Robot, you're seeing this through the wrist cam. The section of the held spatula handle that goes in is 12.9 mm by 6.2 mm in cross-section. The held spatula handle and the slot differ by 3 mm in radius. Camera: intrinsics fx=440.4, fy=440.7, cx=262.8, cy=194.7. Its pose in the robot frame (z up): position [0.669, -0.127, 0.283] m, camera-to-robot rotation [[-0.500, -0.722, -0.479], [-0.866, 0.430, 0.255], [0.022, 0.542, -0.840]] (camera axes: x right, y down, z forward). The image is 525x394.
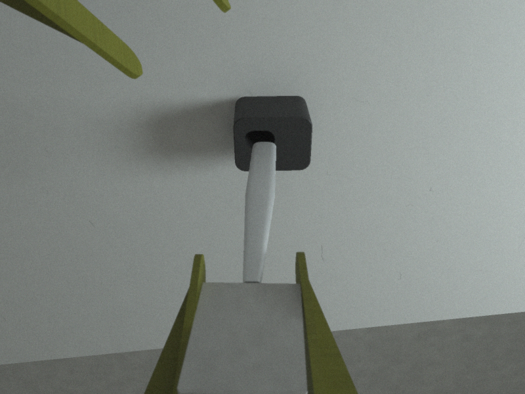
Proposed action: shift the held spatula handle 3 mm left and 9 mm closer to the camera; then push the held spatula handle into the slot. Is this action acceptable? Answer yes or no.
No. That move goes the wrong way. Swing the held spatula handle's back end 3 deg right and 6 deg farther from the camera, pivoting on its leading end. Shift the held spatula handle 3 mm left and 9 mm farther from the camera. Then push it straight in.
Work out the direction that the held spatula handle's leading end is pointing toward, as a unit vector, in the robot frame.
[-0.11, 0.00, -0.99]
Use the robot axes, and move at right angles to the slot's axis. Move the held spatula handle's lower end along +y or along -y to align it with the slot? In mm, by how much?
+y, 7 mm
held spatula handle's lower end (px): (264, 145)
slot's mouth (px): (259, 139)
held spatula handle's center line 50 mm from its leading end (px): (261, 183)
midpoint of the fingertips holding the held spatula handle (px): (250, 259)
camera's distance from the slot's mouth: 27.4 cm
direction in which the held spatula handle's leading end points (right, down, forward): [0.03, -0.46, 0.89]
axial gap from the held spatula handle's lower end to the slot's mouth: 26 mm
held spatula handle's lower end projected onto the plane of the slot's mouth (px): (263, 126)
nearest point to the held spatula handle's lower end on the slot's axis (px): (260, 159)
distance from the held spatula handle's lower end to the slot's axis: 9 mm
